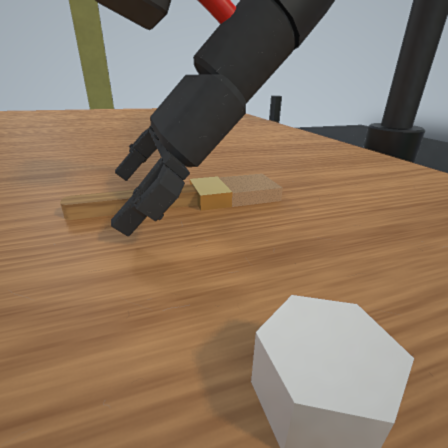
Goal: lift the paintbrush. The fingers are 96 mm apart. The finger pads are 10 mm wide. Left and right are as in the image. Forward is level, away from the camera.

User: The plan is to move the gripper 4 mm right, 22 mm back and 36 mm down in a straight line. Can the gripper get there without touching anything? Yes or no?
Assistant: No
